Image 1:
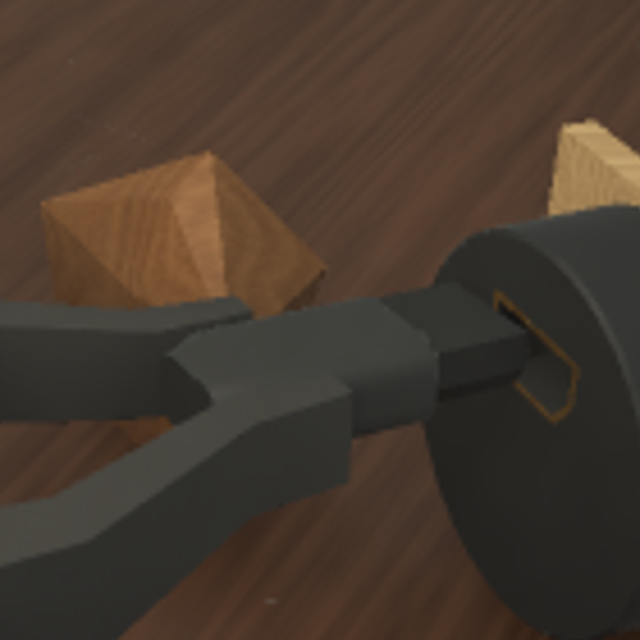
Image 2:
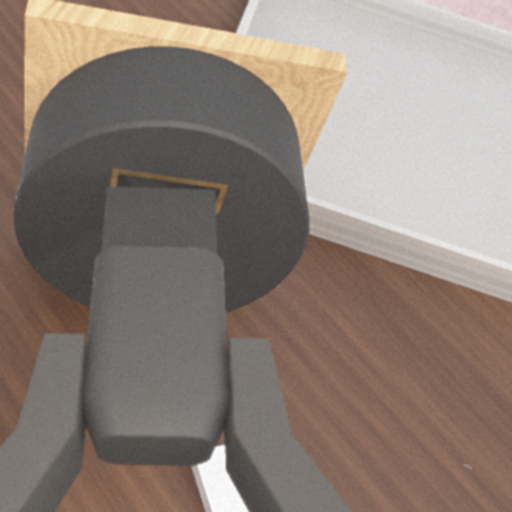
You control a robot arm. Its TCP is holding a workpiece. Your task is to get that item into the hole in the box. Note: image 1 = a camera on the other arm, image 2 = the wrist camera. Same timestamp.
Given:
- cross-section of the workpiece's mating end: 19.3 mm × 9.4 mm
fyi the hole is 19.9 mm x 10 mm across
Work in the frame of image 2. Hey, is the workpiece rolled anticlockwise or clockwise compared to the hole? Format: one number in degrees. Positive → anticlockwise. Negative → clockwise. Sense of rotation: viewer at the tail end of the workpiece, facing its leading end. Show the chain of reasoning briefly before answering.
Across its leading end, its midline runs from (108, 204) to (212, 207)
Matched to the hole, that would run from (108, 198) to (211, 212)
So it's rolled about 8° anticlockwise
=> 8

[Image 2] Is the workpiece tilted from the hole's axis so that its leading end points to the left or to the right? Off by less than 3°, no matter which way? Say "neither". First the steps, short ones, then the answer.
Leading end at (160, 205)
30 mm back along its center line: (157, 341)
If it were straight, that would be at (155, 342)
The difference has a component of 1.7 px to the right
At about 6.29 px/mm, that's 1.7 / 6.29 = 0.3 mm
Its tail end leans asin(0.3 / 30) = 1° that way, so its leading end points to the left
=> neither

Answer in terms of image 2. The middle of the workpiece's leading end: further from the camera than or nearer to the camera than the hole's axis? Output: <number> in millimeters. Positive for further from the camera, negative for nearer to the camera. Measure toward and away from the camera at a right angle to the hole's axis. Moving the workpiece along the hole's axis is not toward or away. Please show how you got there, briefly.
Image 2: leading end at (160, 205), hole at (165, 199)
Image 1: leading end at (489, 335), hole at (530, 361)
Let g be the gap along the axis, d the offset away from image 2's camera, and s the offset to the right in image 2
s ≈ -0.9 mm
In image 2 it looks 1.2 mm out along the axis: 0.71 g + 0.7 d = 1.2
In image 1 it looks -5.0 mm across the axis (down is positive): 0.85 d + 0.52 s = -5.0
Solving: g = 6.9 mm, d = -5.3 mm
=> -5.3

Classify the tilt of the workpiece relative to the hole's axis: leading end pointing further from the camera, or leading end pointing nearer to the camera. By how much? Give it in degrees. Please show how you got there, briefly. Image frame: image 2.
Leading end at (160, 205)
30 mm back along its center line: (157, 341)
If it were straight, that would be at (155, 342)
The difference has a component of 0.9 px nearer to the camera
At about 3.41 px/mm, that's 0.9 / 3.41 = 0.3 mm
Its tail end leans asin(0.3 / 30) = 1° that way, so its leading end points further from the camera
=> 1° further
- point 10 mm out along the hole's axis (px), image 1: (473, 375)
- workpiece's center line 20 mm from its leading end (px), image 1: (371, 362)
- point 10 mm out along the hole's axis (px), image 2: (164, 237)
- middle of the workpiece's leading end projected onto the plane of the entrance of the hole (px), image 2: (161, 179)
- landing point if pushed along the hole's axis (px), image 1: (529, 326)
